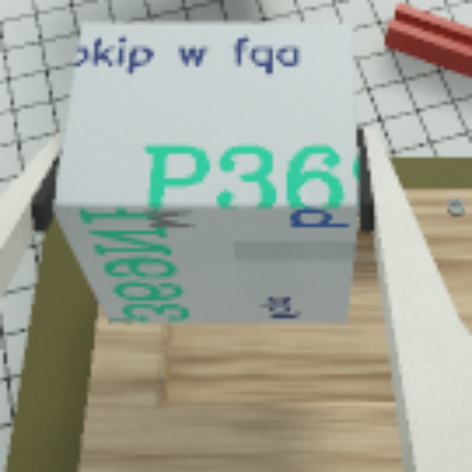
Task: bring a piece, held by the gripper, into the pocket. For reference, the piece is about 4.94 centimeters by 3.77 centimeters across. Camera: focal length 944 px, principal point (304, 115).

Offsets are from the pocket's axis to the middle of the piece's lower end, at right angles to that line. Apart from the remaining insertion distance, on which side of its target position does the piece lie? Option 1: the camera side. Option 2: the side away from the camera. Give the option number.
2
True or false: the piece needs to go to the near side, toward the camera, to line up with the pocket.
True
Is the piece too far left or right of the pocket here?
left
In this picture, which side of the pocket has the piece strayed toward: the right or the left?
It has strayed toward the left.
